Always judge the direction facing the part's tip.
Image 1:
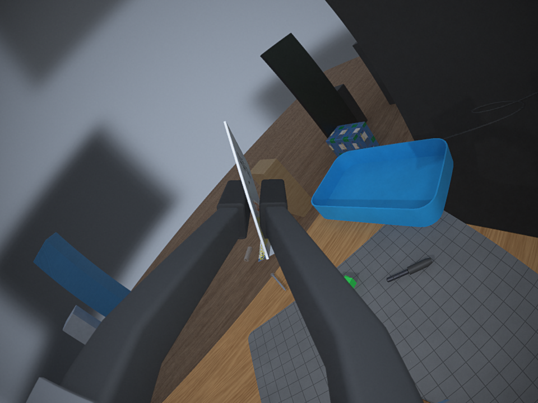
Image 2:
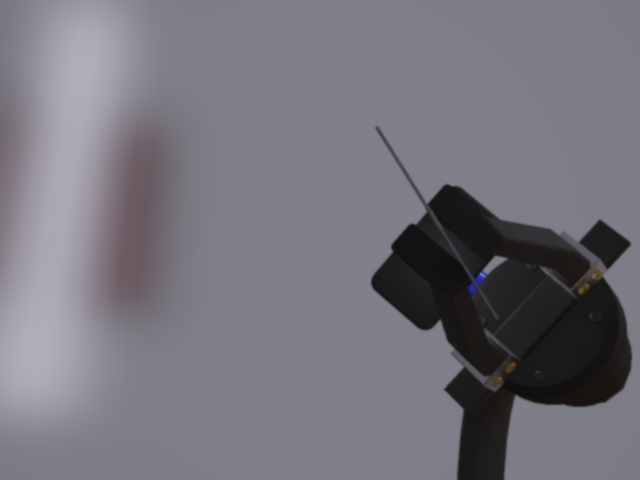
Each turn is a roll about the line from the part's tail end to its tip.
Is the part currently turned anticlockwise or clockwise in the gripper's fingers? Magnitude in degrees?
17 degrees clockwise
